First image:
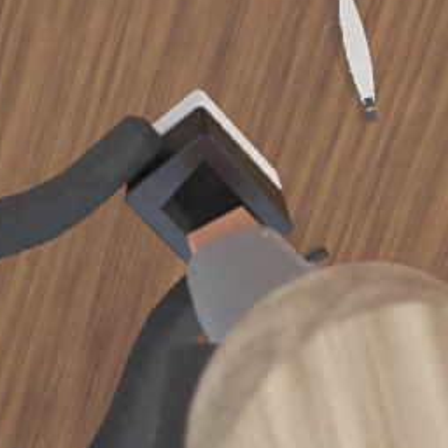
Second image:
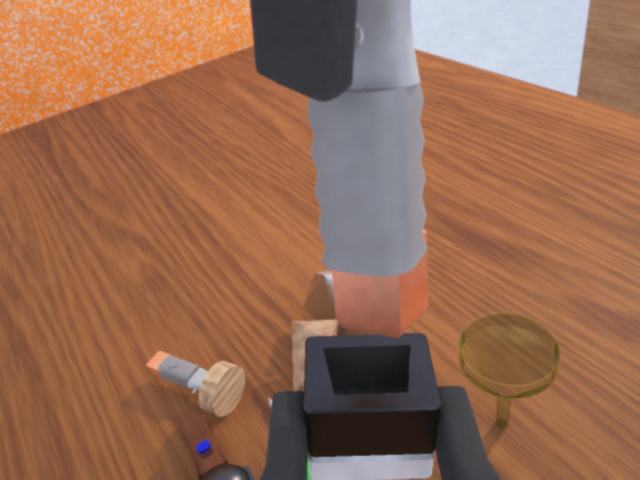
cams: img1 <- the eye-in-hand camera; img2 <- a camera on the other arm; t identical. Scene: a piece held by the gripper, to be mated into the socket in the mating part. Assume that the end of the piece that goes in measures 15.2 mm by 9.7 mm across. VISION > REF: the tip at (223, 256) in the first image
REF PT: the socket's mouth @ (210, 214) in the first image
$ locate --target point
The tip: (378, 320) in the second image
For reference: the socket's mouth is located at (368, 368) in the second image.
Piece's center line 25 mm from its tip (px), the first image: (264, 312)
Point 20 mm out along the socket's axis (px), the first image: (219, 273)
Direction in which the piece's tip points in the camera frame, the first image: [-0.26, -0.11, 0.96]
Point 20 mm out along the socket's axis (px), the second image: (369, 290)
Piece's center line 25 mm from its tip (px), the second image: (370, 185)
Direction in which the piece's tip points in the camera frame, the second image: [0.09, 0.92, 0.39]
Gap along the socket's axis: 12.6 mm
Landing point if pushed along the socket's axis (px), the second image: (377, 368)
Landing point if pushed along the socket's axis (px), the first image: (217, 220)
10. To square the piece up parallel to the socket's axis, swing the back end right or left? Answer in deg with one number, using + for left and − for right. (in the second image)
-4
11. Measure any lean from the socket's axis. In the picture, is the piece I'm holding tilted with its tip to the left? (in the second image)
No
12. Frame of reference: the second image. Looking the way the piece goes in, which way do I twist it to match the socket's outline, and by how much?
Counterclockwise, 26°
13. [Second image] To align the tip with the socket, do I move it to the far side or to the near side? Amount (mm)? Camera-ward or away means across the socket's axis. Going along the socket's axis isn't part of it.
0.3 mm to the near side
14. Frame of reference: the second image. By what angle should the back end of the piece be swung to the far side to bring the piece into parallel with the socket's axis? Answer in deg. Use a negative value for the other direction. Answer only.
-13
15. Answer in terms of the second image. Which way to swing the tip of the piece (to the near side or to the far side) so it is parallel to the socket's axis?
Far side
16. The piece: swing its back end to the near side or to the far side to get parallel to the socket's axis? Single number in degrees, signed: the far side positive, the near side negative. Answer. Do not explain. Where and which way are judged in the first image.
10
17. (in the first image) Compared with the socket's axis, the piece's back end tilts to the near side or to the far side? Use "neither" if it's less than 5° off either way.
Near side
